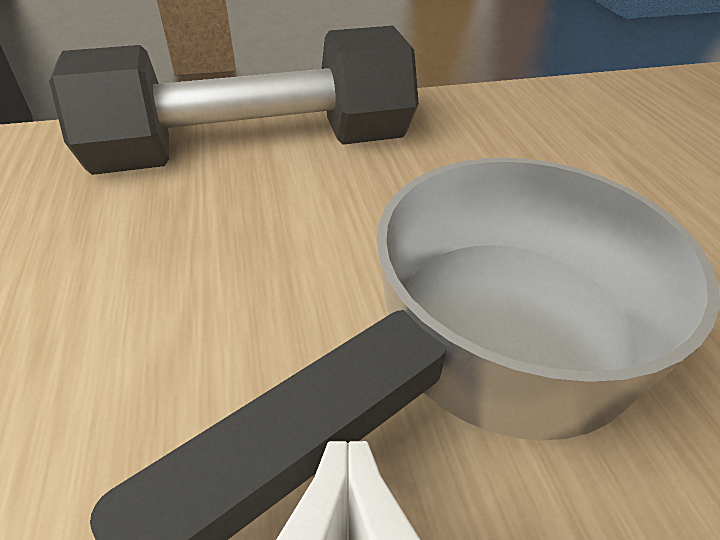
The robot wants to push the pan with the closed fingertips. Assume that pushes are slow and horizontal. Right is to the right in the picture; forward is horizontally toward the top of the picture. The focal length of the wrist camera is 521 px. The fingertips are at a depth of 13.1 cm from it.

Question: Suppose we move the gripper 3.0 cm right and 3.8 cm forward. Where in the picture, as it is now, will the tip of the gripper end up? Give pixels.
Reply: (447, 361)

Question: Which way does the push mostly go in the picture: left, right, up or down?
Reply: up

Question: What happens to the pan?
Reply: It slides along with almost no turn.
